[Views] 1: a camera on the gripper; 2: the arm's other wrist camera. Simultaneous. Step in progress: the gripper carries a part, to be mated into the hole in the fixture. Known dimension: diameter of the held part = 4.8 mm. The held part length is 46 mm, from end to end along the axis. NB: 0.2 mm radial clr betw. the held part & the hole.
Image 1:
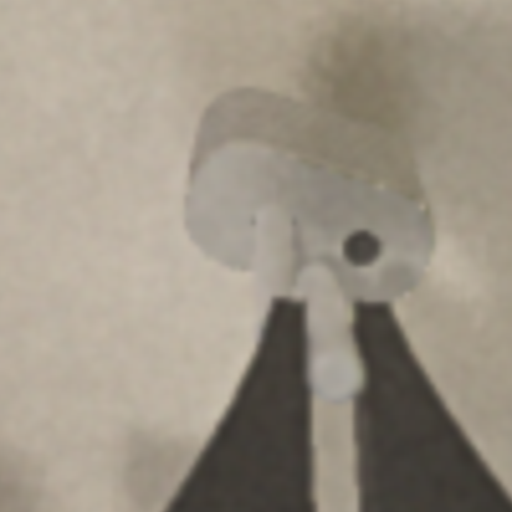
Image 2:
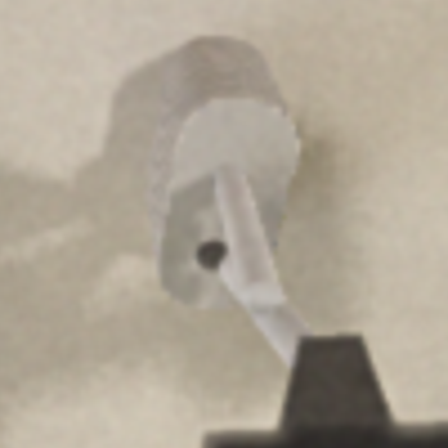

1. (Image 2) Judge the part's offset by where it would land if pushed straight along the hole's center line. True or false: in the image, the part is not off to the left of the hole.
True

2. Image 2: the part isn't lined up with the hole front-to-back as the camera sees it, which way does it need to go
back, away from the camera

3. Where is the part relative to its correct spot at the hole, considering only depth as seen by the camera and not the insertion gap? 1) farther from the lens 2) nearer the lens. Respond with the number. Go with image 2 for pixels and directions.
2

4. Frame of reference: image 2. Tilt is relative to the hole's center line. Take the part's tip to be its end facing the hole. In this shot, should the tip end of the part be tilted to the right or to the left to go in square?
It should be tilted to the right.

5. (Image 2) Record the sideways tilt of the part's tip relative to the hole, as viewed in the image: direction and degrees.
Left, 13°
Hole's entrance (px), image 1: (361, 248)
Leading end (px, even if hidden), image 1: (316, 281)
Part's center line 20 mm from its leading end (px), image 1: (323, 316)
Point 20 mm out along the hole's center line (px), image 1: (372, 312)
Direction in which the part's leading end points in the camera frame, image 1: [0.00, -0.21, 0.98]
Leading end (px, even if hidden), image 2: (234, 265)
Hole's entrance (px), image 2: (213, 255)
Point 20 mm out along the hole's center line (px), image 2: (228, 325)
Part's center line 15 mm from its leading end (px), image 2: (276, 317)
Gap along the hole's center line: 15.6 mm
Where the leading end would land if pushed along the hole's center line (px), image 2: (221, 213)
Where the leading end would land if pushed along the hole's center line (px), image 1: (312, 234)
